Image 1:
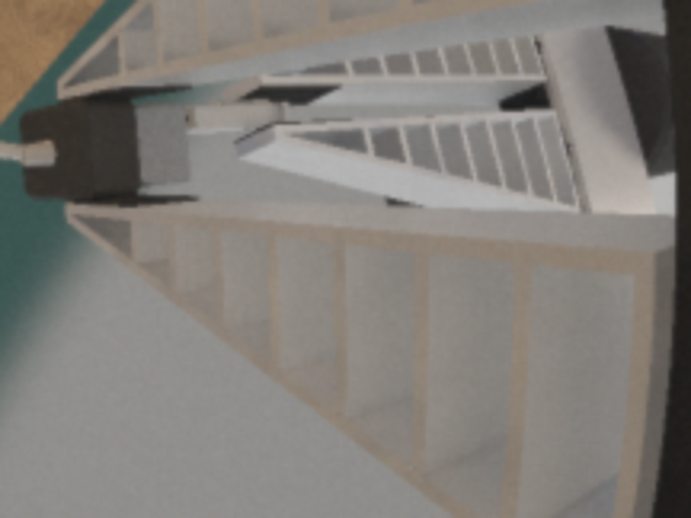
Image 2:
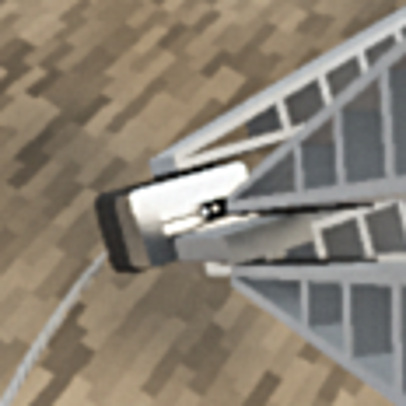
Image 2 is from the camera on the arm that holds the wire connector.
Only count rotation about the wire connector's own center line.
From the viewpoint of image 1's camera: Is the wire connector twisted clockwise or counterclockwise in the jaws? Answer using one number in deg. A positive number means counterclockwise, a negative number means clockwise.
-12.9
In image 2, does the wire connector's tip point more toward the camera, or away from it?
Away
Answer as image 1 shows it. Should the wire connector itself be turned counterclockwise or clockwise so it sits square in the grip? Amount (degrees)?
12.9 degrees counterclockwise
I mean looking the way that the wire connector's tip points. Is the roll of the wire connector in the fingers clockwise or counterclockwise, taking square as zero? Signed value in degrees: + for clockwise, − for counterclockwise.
-12.9
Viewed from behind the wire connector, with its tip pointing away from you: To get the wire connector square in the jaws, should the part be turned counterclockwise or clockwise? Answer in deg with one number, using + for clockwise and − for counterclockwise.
12.9
